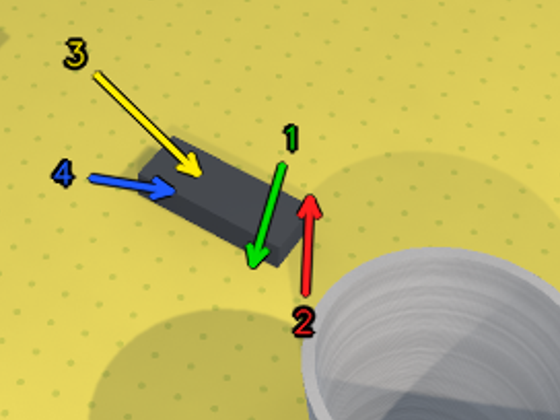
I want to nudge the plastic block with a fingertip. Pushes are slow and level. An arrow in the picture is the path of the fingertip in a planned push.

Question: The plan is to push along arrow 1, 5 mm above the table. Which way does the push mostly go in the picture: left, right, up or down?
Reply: down

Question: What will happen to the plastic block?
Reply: It slides, and turns clockwise by about 50° (seen from above).
